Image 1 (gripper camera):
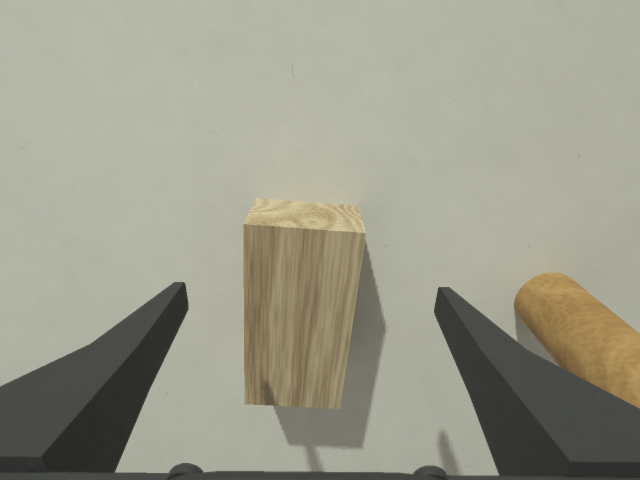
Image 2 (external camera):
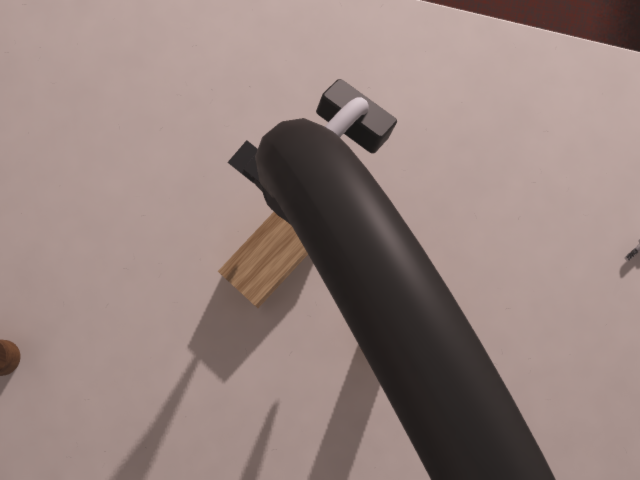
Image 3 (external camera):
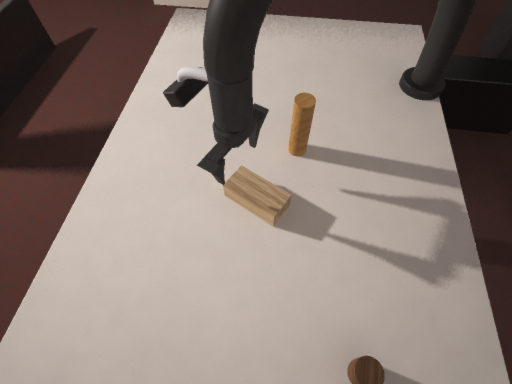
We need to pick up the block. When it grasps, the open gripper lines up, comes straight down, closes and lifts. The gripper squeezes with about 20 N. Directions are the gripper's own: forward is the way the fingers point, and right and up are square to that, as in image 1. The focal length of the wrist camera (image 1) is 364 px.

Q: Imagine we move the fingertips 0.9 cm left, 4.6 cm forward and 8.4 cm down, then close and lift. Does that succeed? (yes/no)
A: yes

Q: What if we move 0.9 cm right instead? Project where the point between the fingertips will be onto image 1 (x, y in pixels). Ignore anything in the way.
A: (338, 297)

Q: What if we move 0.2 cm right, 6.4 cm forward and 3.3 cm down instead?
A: (316, 281)

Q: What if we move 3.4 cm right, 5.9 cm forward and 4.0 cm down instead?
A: (376, 299)
